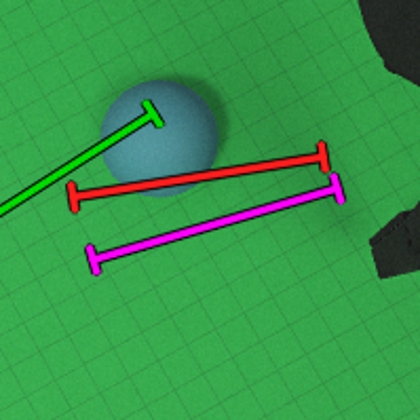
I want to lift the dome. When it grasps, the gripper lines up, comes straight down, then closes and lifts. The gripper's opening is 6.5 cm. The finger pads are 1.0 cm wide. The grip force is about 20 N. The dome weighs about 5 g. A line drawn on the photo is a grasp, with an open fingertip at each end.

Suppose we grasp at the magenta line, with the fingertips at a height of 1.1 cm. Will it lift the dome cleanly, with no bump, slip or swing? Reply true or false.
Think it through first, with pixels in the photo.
Open fingertips: [93, 259] and [337, 188]
Way in: clear.
Between the pads: nothing. They close 1.2 cm to the side of it.
Answer: false
